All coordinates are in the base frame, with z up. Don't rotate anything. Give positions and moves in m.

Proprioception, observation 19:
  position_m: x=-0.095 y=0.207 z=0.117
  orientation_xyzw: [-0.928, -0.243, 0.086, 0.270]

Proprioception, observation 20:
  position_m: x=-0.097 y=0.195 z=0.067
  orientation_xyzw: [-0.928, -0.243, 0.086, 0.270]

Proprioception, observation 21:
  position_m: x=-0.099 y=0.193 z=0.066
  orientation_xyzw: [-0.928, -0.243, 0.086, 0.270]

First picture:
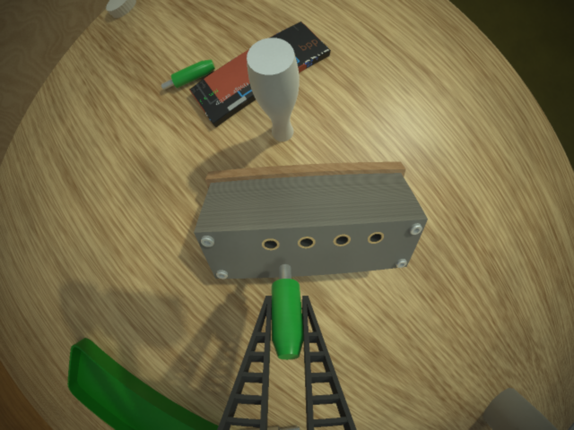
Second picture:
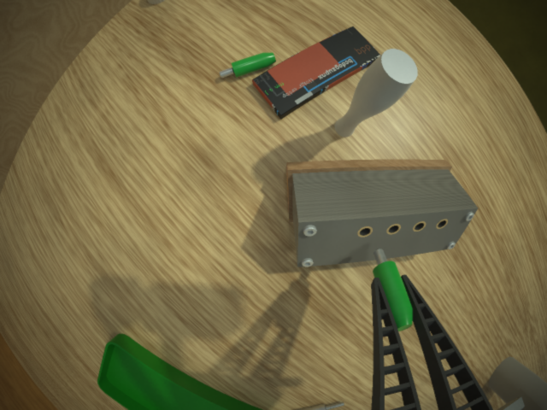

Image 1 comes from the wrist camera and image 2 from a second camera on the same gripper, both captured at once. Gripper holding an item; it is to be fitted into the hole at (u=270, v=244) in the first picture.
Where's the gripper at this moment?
x=-0.099 y=0.193 z=0.066
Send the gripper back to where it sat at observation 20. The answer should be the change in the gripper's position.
x=0.002 y=0.002 z=0.001
